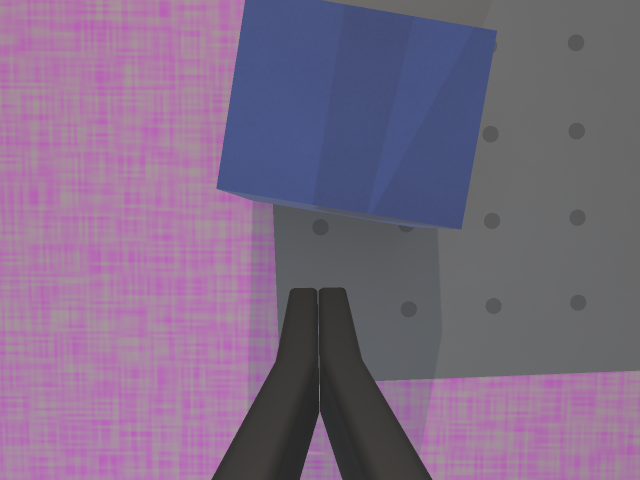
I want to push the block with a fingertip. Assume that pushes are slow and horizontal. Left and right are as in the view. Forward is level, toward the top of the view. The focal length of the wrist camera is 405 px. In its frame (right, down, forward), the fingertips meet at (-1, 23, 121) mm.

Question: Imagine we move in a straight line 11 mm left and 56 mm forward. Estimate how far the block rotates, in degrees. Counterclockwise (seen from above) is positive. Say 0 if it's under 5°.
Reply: -36

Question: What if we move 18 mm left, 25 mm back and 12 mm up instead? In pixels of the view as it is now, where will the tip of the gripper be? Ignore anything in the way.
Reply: (253, 419)

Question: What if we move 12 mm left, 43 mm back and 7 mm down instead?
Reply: (281, 443)
